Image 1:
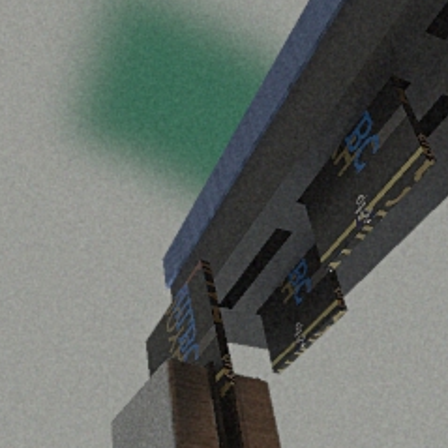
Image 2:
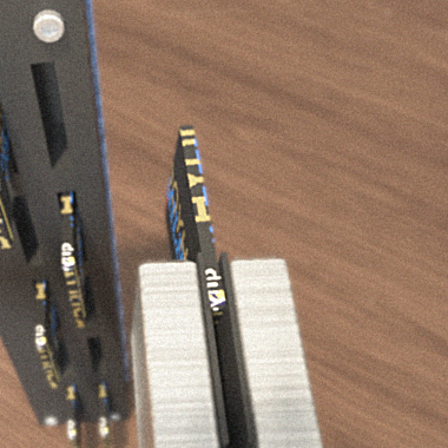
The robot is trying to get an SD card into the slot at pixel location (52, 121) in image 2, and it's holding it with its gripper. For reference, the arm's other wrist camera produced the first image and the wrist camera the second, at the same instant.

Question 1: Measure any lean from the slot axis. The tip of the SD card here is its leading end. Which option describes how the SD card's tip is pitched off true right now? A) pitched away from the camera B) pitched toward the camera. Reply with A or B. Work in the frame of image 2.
B
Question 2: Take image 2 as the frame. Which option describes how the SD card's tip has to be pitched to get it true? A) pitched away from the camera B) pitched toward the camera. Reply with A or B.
A
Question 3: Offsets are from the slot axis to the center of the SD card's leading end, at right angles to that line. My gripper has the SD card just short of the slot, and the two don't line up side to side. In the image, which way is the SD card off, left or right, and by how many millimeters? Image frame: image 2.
Right, 22 mm
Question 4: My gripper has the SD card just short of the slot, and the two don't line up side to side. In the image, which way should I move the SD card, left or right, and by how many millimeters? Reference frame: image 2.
Left, 22 mm
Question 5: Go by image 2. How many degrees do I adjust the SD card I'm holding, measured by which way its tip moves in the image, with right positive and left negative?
3°
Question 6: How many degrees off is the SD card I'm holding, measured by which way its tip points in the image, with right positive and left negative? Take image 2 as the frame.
-3°
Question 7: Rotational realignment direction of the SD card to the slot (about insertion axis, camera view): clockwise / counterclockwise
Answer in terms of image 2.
counterclockwise
